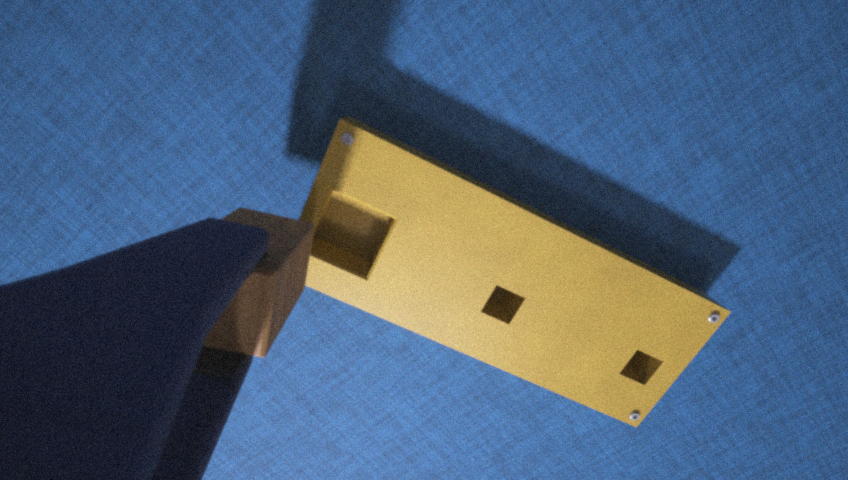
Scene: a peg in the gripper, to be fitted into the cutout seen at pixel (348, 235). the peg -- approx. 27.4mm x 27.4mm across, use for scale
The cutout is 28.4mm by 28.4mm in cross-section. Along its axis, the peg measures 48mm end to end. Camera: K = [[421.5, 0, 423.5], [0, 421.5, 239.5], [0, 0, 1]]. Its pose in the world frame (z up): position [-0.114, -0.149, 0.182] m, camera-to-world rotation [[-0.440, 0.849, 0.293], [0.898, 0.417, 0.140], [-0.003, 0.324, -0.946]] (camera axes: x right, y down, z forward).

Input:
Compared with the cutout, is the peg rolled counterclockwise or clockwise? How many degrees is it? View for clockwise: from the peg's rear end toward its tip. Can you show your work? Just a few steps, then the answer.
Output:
Across its tip, its midline runs from (240, 241) to (307, 255)
Matched to the cutout, that would run from (242, 235) to (305, 261)
So it's rolled about 13° counterclockwise
So: Counterclockwise, 13°
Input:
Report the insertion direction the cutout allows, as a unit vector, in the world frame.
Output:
[0.00, 0.00, -1.00]
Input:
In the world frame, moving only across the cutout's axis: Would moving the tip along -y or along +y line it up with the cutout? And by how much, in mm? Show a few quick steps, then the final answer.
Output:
Move right ≈ 26.1 mm, along [-0.44, 0.90, 0.00]
Move down in the image ≈ -1.5 mm, along [0.90, 0.44, 0.00]
y: 26.1 × 0.9 + -1.5 × 0.44 = 22.8 mm
So: +y, 22.8 mm
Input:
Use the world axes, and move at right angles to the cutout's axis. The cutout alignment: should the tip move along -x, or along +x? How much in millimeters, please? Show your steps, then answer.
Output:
Move right ≈ 26.1 mm, along [-0.44, 0.90, 0.00]
Move down in the image ≈ -1.5 mm, along [0.90, 0.44, 0.00]
x: 26.1 × -0.44 + -1.5 × 0.9 = -12.8 mm
So: -x, 12.8 mm
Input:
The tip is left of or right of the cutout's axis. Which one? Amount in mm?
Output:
Left, 26.1 mm
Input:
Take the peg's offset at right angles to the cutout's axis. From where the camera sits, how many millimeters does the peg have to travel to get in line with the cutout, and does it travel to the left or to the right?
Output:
26.1 mm, to the right
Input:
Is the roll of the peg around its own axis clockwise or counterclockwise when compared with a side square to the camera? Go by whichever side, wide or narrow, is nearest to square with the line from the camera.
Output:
Counterclockwise
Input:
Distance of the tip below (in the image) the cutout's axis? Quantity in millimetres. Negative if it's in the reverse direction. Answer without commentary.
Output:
1.5
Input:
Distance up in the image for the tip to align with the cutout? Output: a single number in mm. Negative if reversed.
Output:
1.5
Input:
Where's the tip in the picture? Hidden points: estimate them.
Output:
(274, 248)
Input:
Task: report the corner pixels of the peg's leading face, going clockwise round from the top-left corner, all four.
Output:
(244, 210), (312, 224), (302, 284), (237, 271)
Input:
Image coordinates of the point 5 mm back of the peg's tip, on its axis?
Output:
(270, 253)
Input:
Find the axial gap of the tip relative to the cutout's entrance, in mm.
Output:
12.1 mm
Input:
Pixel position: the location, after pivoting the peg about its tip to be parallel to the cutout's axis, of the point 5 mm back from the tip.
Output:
(269, 253)
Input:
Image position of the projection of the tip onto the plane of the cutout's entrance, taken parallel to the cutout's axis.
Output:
(284, 238)
